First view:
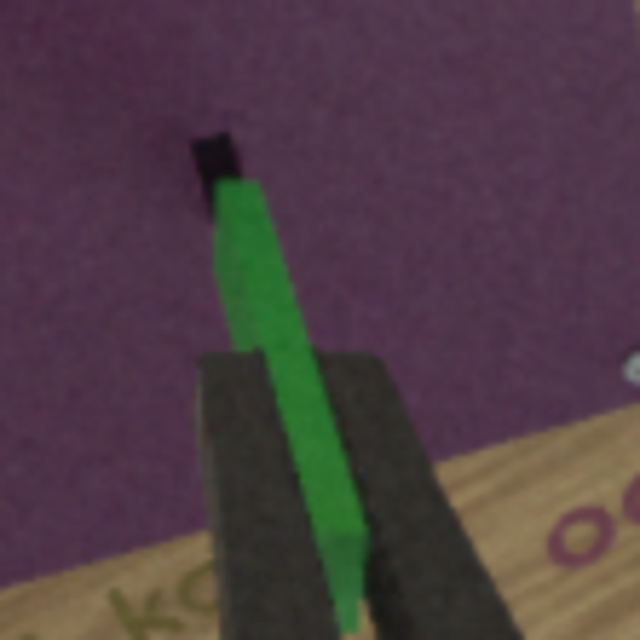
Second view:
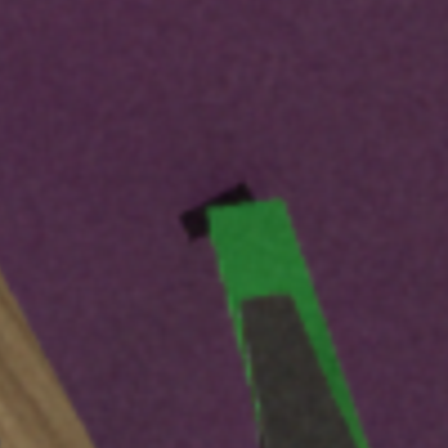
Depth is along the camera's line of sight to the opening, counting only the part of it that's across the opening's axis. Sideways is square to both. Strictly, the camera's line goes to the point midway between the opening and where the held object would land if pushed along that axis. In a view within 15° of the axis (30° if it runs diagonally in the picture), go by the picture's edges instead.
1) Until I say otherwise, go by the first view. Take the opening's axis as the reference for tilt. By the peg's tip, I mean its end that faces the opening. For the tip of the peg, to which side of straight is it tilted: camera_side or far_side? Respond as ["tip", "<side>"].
["tip", "far_side"]
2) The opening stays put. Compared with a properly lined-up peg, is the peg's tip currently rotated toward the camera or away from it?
The tip is rotated 8° away from the camera.
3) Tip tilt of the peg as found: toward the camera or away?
As found, the tip is tilted 8° away from the camera.
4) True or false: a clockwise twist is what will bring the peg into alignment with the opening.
False
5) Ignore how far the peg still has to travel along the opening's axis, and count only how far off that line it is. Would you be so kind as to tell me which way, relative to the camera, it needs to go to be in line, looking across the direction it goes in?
Toward the camera
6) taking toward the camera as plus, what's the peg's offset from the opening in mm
-2 mm
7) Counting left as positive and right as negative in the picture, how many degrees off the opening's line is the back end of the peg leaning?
3°
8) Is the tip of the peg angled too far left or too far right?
Too far right
